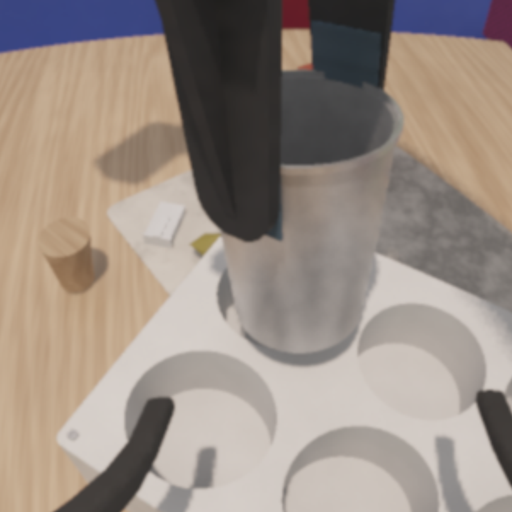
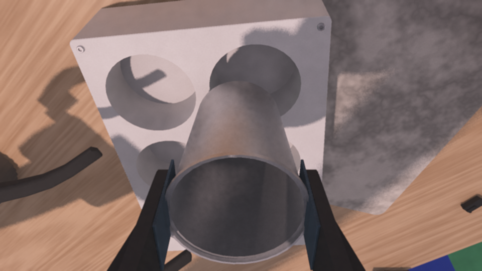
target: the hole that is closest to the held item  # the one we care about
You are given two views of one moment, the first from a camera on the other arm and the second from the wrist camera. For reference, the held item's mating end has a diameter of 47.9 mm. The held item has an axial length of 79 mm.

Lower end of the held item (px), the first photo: (299, 301)
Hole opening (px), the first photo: (282, 294)
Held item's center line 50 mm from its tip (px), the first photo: (299, 193)
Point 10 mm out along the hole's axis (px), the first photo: (284, 278)
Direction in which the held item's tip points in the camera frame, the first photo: [0.06, 0.72, 0.69]
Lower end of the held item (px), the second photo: (238, 118)
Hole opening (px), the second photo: (255, 87)
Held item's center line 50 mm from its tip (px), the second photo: (237, 170)
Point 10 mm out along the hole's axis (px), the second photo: (255, 96)
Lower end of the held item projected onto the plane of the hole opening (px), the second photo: (238, 104)
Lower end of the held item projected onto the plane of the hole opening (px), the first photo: (295, 324)
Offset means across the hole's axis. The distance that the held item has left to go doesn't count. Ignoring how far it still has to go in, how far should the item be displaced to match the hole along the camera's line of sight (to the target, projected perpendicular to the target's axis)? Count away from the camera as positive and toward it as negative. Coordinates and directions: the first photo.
+14.3 mm
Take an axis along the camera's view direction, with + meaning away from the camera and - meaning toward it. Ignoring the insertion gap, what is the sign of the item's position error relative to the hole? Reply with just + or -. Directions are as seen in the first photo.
-
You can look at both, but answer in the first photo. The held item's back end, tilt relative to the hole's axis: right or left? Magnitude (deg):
Left, 6°
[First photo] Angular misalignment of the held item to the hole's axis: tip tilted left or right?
Right
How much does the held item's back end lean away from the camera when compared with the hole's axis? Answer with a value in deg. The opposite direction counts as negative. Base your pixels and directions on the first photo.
+4
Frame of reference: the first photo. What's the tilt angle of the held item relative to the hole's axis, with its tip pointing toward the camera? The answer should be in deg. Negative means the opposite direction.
+4
